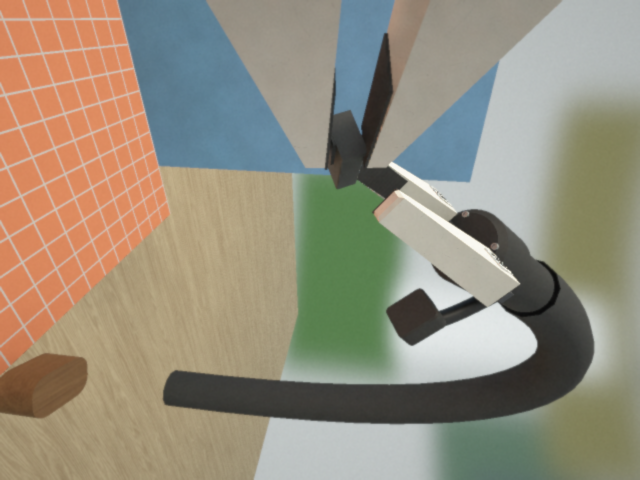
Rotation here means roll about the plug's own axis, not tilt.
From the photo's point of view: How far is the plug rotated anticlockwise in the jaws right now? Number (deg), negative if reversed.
18
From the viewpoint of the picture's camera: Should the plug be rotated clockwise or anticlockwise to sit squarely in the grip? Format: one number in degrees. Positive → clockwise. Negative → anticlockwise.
18
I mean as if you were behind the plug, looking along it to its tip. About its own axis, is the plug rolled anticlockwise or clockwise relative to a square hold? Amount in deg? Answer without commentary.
Anticlockwise, 18 deg
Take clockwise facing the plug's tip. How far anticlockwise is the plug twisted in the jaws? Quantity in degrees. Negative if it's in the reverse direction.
-18
